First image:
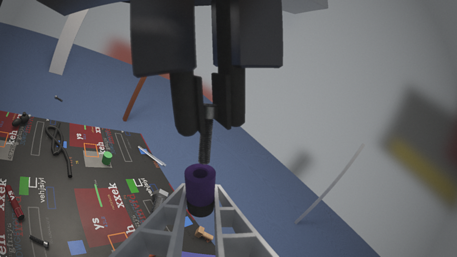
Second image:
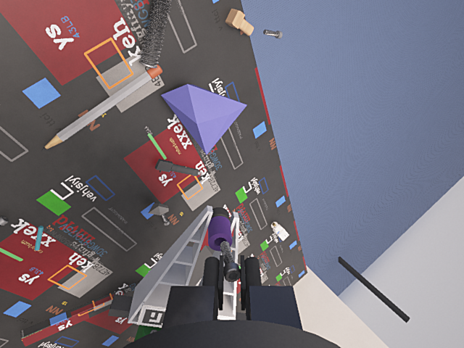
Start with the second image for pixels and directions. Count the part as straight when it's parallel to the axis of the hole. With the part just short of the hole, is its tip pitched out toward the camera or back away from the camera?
Back away from the camera
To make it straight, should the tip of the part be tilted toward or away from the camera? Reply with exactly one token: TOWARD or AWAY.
TOWARD
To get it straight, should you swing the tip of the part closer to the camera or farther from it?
closer
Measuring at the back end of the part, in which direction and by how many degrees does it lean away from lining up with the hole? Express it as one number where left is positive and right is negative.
-6.2°
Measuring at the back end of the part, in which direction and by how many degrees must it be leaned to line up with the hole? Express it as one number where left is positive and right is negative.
+6.2°
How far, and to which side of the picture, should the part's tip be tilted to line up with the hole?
6.2° to the right
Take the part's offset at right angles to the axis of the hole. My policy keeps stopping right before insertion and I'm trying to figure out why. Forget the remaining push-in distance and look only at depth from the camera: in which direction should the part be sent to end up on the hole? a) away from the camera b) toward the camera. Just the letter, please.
a
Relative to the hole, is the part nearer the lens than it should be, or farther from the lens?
Nearer
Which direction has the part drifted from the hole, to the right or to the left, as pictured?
It has drifted to the right.
